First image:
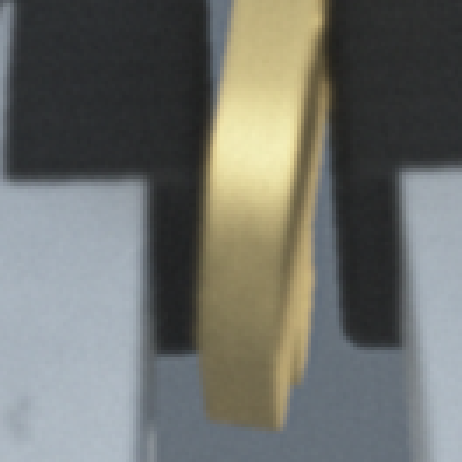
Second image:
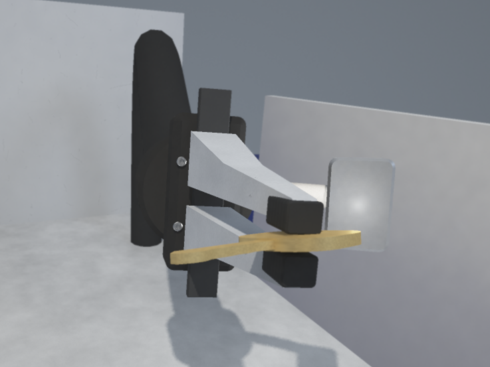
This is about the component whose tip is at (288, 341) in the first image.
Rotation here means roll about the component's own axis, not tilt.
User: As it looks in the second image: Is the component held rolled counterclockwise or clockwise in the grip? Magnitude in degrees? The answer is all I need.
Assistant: 9.5° counterclockwise

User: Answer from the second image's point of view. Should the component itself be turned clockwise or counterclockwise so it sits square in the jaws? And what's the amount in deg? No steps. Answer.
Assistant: 9.5° clockwise

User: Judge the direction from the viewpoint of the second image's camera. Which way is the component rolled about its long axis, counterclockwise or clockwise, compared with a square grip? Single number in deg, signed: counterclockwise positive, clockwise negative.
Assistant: 9.5
